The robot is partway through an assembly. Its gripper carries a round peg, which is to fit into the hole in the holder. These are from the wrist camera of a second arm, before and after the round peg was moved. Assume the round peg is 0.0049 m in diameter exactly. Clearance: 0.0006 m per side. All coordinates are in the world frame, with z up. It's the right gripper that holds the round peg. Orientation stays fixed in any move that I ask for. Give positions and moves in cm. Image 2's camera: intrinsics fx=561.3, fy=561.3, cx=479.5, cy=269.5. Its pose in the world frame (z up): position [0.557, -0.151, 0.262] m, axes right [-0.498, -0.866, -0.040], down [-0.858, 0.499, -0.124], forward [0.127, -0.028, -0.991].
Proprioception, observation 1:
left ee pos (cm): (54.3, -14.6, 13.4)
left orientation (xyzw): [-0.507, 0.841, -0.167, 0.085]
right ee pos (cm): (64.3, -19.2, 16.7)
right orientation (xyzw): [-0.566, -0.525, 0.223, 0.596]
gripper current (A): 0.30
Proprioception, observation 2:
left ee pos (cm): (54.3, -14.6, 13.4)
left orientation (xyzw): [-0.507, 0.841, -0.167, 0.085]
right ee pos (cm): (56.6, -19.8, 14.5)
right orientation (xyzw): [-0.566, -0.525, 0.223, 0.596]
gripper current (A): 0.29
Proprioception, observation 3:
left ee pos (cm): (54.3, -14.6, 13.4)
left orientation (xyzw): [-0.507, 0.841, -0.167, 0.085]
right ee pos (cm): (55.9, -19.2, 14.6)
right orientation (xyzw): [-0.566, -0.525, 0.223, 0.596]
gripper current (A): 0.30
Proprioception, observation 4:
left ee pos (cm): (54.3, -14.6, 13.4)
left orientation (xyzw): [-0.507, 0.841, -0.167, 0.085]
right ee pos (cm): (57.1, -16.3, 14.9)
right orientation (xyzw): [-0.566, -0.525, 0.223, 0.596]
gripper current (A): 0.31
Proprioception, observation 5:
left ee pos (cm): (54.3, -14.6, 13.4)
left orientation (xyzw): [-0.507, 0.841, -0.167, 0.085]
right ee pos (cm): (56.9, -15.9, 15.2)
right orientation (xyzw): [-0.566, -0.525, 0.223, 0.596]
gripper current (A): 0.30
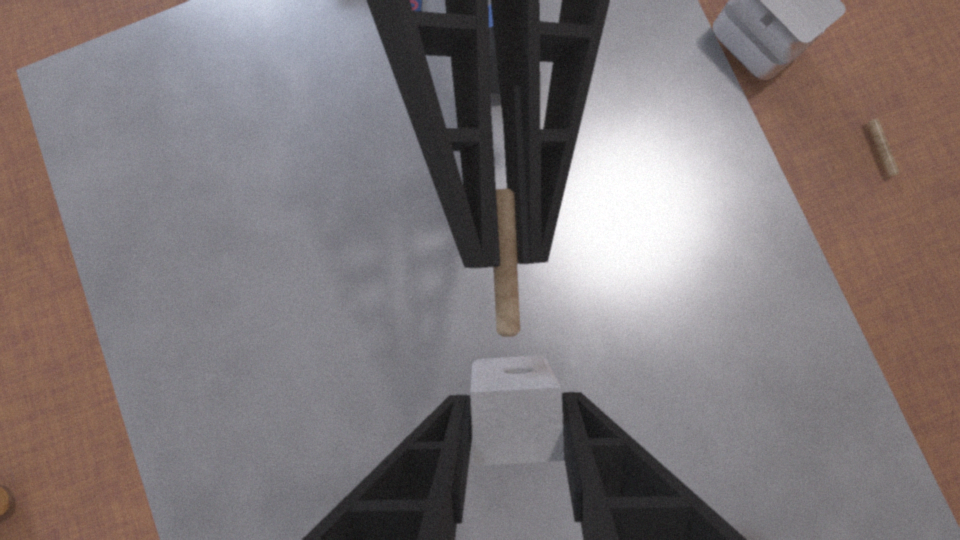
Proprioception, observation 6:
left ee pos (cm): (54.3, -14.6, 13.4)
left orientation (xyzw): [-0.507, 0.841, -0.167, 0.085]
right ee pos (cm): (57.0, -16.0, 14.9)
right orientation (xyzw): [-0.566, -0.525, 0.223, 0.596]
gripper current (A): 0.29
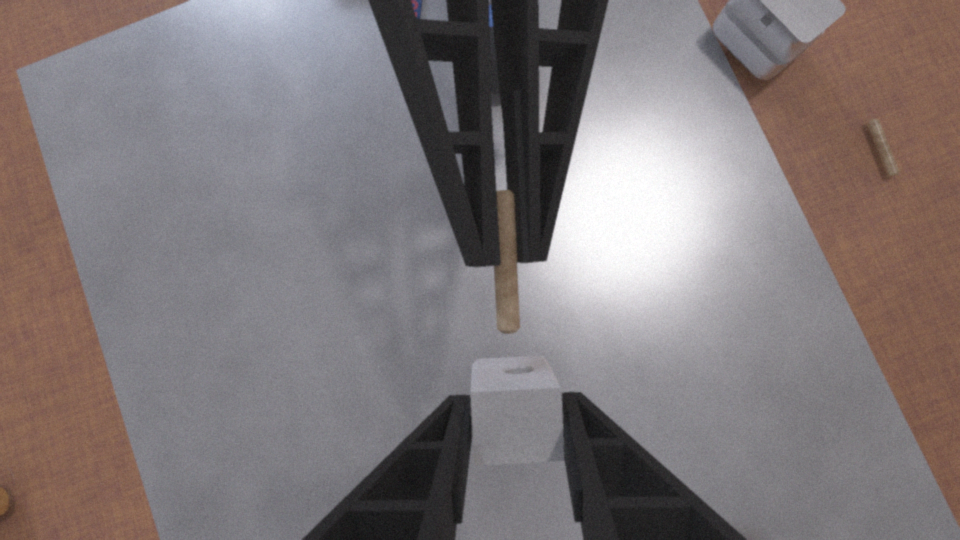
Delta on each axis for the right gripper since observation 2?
(0.4, 3.8, 0.4)
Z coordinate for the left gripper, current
13.4
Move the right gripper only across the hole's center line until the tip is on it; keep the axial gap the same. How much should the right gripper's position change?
(0.0, -0.2, -0.3)
